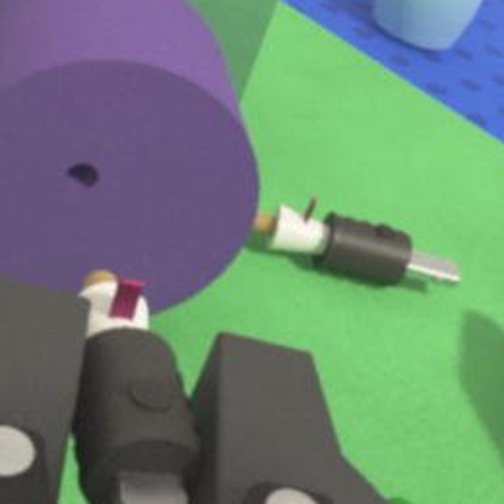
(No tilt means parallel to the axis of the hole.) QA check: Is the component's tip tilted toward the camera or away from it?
The tip is tilted 8° away from the camera.
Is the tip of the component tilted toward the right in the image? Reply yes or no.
no
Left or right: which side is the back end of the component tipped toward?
Right
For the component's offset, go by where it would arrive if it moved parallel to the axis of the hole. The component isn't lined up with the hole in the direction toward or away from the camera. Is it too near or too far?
Too near
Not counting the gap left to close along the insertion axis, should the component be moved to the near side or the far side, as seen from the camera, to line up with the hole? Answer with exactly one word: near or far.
far
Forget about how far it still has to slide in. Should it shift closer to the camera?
No
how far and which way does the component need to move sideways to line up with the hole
0.9 mm left
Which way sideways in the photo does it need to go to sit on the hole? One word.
left
